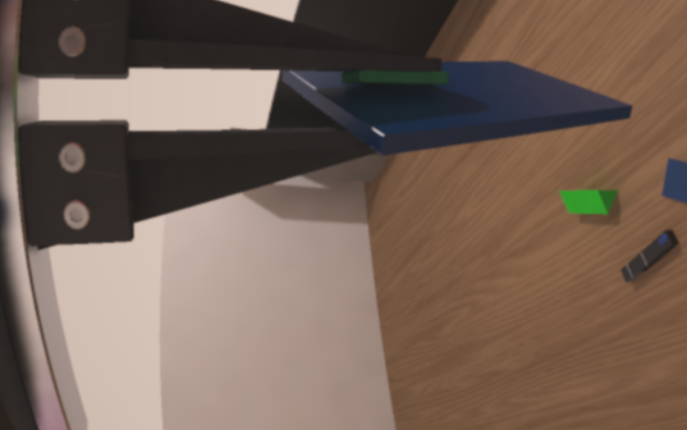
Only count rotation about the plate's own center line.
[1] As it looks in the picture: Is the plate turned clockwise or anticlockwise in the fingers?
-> Clockwise
